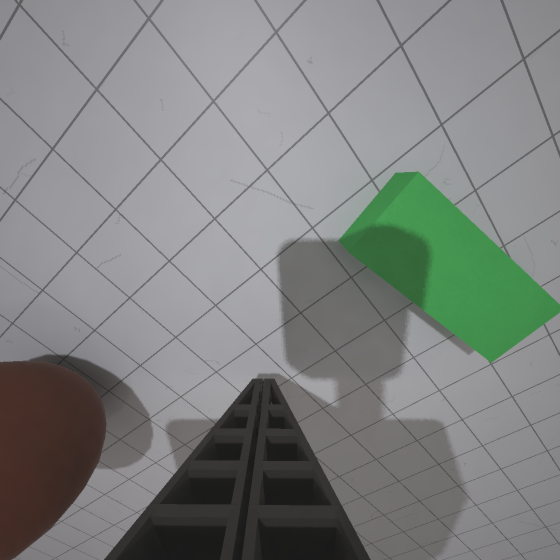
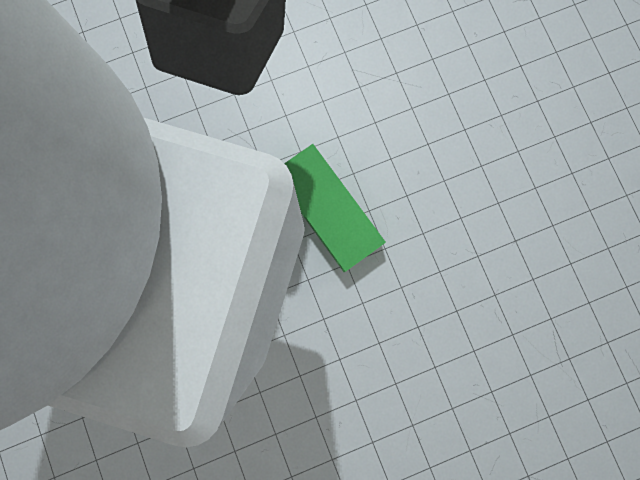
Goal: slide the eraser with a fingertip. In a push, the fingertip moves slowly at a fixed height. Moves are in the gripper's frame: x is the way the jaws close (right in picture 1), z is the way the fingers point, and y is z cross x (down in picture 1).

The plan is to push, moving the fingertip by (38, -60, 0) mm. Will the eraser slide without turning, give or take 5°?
No

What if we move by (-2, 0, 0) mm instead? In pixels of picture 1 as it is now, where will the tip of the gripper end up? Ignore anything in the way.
(258, 387)
